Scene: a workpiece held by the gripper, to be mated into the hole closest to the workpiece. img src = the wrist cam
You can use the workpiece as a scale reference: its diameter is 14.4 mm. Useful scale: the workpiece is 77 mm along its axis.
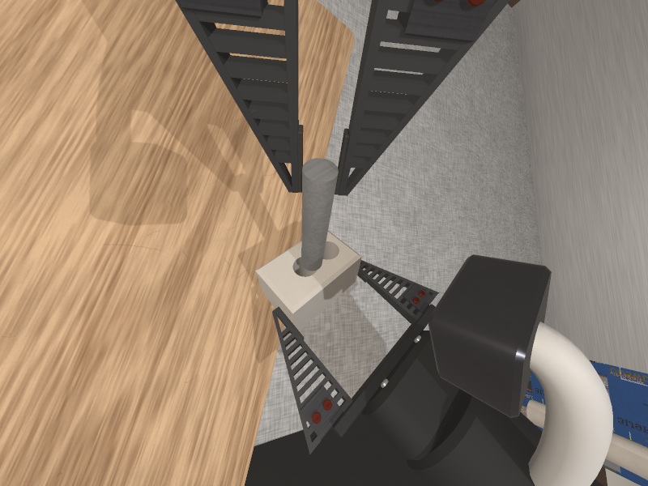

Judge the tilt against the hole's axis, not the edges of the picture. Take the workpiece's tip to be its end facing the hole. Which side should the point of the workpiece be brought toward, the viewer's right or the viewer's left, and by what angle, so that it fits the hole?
The viewer's right, 3°
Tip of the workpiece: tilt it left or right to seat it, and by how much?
Right by 3°
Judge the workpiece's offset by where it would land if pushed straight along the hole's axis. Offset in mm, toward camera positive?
-1.7 mm
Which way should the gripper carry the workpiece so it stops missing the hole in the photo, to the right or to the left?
It should carry it to the left.
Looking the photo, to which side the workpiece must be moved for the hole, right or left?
Left
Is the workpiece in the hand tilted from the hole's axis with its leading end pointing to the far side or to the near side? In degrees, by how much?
Far side, 8°
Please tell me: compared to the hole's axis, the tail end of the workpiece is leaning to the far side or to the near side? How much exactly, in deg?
Near side, 8°
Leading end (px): [311, 261]
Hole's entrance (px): [305, 266]
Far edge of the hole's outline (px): [305, 256]
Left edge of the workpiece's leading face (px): [301, 261]
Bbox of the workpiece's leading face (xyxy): [301, 252, 322, 271]
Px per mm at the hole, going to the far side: 1.2
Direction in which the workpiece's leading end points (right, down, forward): [-0.08, 0.55, 0.83]
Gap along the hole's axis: 0.25 cm
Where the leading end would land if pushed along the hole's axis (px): [311, 263]
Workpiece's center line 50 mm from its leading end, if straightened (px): [310, 204]
